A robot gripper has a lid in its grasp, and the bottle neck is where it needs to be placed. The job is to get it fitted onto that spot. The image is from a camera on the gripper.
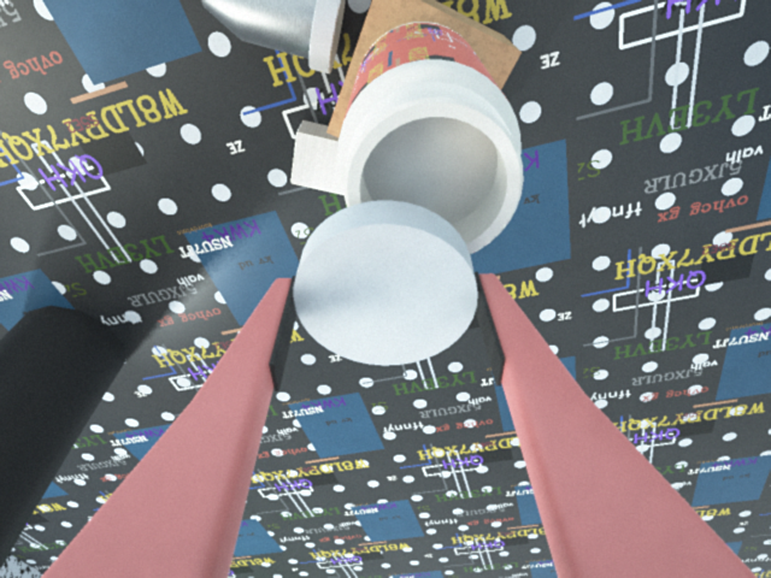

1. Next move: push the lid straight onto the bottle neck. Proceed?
No. Move the lid 15 mm to the right and 28 mm toward the viewer. Then slide it straight on.
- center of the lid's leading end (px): x=385, y=276
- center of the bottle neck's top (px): x=432, y=191
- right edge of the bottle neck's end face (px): x=519, y=187
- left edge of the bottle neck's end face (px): x=347, y=195
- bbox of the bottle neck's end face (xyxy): [347, 102, 519, 262]
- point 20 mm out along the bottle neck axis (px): x=437, y=226
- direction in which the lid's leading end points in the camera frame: [0.02, -0.63, 0.78]
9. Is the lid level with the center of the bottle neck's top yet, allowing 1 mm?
yes
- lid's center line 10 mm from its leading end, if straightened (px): x=385, y=295
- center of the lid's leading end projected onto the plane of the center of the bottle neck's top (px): x=386, y=274
